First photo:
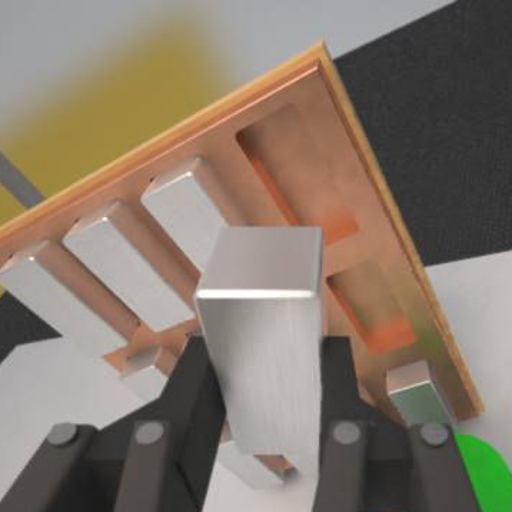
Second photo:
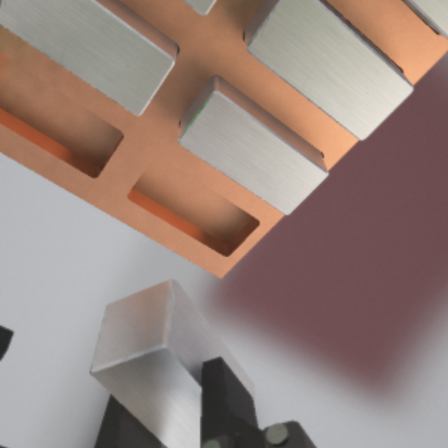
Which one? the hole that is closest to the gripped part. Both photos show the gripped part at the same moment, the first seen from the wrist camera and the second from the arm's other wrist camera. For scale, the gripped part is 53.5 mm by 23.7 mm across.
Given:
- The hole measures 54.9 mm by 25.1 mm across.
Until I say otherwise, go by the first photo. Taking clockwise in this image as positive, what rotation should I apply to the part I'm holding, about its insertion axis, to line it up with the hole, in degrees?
-26°
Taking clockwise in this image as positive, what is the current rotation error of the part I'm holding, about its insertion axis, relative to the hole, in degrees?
+26°
